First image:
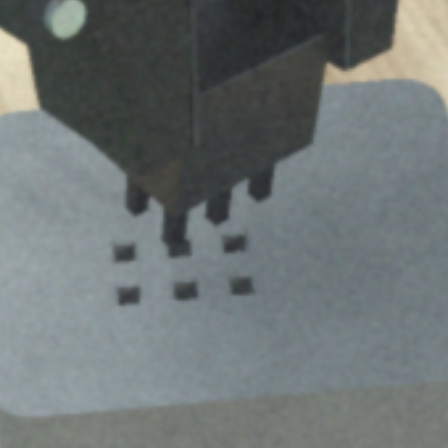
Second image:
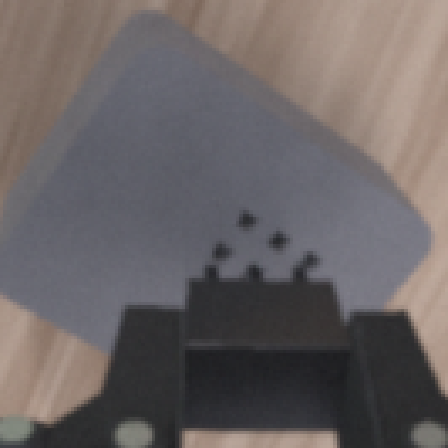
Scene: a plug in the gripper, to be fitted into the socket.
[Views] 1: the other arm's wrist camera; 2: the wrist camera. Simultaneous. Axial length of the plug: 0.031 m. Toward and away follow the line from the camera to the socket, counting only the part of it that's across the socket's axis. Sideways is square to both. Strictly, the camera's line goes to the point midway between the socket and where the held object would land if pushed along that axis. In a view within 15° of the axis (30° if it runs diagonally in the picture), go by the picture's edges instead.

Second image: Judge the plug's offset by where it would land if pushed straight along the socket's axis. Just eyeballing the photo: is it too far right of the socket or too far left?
It's too far left.
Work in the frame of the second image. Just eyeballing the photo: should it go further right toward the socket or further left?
It should go further right.
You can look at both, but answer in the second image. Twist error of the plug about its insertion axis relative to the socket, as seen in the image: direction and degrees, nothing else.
counterclockwise 34.3°
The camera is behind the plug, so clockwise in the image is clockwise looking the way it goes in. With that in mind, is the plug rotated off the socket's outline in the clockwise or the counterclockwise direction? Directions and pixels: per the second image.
It's rotated off in the counterclockwise direction.
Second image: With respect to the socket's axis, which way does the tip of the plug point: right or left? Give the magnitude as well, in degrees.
Right, 5.6°
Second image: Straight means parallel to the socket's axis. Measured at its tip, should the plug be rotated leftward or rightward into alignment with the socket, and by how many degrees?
Leftward, 5.6°
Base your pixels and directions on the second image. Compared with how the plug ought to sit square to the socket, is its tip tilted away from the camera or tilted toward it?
Away from the camera
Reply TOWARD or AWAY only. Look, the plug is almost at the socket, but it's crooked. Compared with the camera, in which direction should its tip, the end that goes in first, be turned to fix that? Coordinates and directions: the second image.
TOWARD
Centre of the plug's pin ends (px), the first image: [198, 202]
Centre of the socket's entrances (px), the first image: [182, 267]
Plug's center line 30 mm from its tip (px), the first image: [217, 36]
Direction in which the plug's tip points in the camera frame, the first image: [-0.05, 0.75, 0.66]
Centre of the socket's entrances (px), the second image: [266, 258]
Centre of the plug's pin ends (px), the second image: [253, 291]
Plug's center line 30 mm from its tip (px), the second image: [264, 388]
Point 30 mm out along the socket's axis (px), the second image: [299, 346]
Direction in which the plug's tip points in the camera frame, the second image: [0.06, -0.34, 0.94]
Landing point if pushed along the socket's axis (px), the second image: [244, 265]
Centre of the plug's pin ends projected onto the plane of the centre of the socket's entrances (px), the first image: [198, 247]
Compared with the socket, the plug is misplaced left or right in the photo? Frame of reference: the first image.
Right
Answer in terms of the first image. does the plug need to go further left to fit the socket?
yes
